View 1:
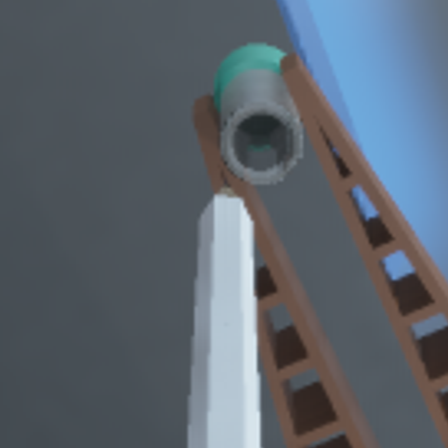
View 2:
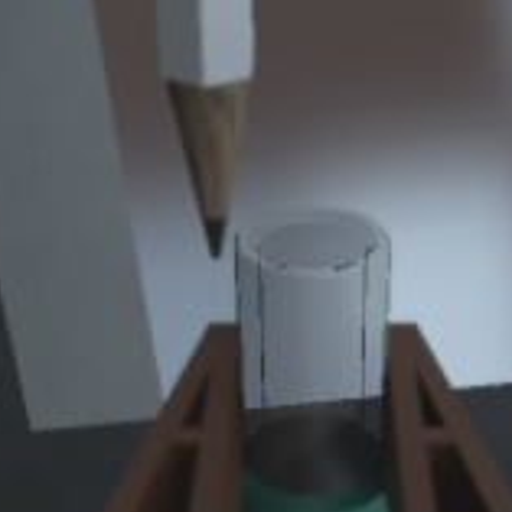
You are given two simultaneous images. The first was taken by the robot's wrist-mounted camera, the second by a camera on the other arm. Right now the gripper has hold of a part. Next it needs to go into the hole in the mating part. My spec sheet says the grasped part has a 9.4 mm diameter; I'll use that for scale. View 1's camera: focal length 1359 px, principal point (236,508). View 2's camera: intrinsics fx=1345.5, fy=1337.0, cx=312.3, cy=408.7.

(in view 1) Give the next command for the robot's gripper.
Shift the part 7.1 mm right and 7.9 mm toward the camera. Then slide it straight in.
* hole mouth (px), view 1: (261,144)
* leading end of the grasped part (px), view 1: (225,186)
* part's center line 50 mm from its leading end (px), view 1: (225,278)
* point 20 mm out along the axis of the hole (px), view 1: (263,175)
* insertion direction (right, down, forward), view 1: [0.00, -0.51, 0.86]
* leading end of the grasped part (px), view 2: (216,257)
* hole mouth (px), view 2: (312,238)
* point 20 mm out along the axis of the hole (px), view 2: (312,48)
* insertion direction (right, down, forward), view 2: [0.00, 0.83, 0.56]
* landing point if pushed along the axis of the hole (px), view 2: (216,258)
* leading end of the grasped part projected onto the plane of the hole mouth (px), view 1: (225,185)
